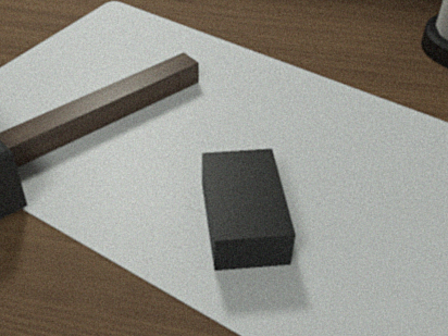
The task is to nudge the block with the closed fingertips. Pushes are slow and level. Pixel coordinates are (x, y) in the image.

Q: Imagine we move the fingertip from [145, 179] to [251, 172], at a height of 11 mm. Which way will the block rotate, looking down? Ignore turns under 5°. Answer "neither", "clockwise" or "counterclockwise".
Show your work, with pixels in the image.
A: In the image, it goes mostly right.
The center of mass is at [244, 206]. Projected to the push's height, it's at [244, 211].
The push's line passes above the center of mass.
Pushing right, above the center of mass, turns it clockwise.
Answer: clockwise
